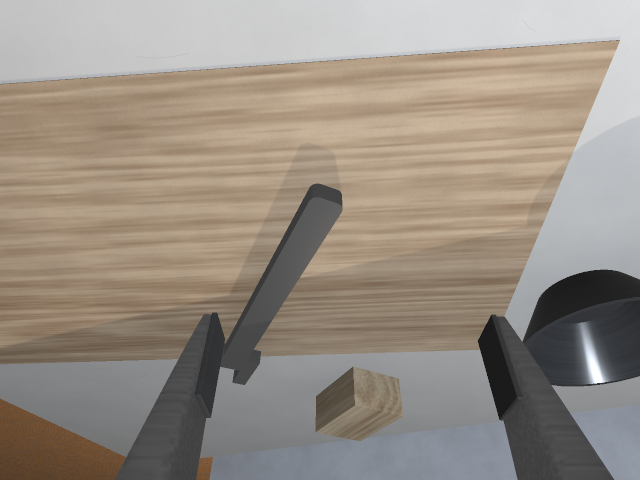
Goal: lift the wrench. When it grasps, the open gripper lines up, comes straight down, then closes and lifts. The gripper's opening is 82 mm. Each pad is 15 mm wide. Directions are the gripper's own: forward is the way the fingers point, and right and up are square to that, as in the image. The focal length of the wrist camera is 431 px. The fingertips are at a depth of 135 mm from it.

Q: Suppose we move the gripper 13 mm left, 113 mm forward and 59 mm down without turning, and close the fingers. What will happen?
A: It swings in the fingers, since they grip too far from its center of mass.
